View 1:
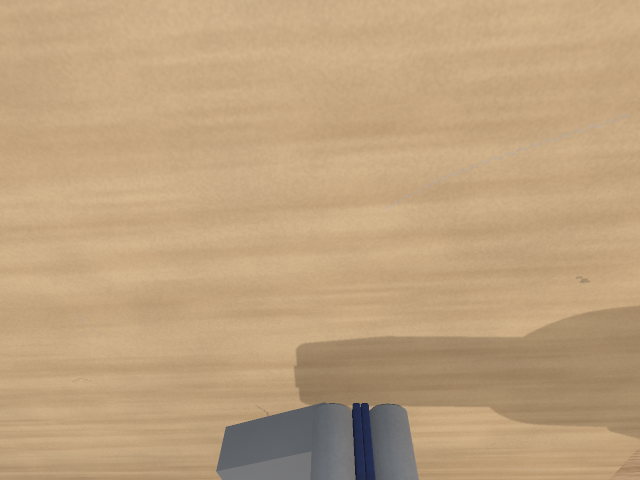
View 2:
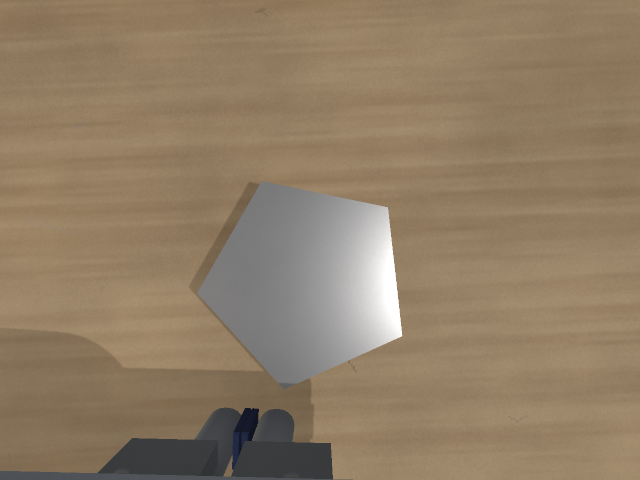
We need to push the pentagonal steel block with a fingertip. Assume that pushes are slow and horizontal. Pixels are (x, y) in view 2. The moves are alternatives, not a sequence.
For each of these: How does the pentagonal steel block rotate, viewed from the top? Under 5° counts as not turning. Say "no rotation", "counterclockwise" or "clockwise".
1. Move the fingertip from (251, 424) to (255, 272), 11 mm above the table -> clockwise
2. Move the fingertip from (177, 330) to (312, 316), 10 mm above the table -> counterclockwise
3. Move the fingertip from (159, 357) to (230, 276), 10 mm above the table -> clockwise
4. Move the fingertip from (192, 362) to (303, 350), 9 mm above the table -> counterclockwise
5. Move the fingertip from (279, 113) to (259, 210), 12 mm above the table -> counterclockwise
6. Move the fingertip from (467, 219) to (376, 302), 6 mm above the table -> clockwise
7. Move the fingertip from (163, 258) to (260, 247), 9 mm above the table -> clockwise
